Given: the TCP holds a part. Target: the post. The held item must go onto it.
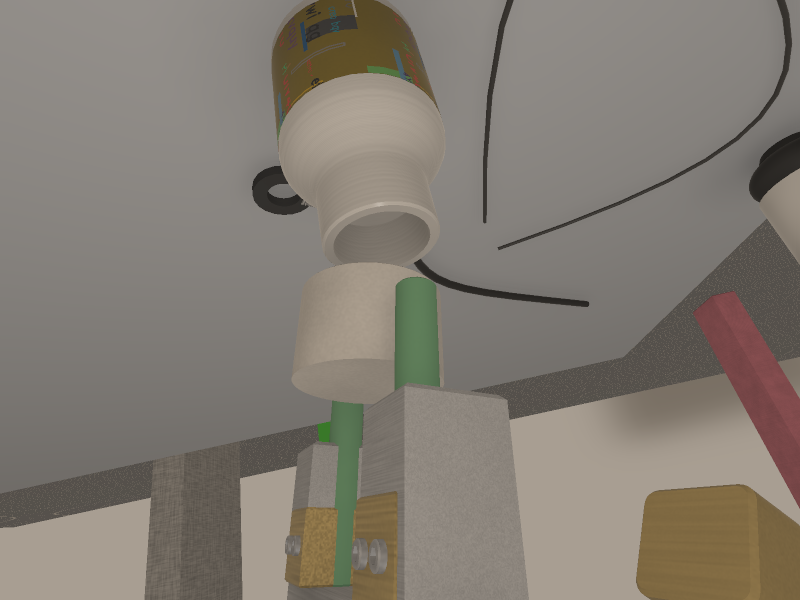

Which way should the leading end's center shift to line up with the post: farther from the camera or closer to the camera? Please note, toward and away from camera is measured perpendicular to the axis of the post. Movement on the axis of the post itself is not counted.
Closer

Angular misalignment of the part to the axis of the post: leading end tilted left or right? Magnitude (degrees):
11° right

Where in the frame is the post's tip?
(382, 243)

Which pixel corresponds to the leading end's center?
(371, 298)

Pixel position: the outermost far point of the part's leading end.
(378, 326)

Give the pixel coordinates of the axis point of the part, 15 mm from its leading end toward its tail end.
(369, 349)

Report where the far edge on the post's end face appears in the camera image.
(386, 272)

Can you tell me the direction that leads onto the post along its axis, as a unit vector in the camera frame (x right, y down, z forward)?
[-0.19, -0.87, 0.45]

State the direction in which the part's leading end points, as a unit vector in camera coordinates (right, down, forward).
[0.00, -0.89, 0.46]

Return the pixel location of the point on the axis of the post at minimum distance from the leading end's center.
(390, 281)

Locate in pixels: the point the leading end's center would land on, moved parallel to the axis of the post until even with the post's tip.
(365, 261)
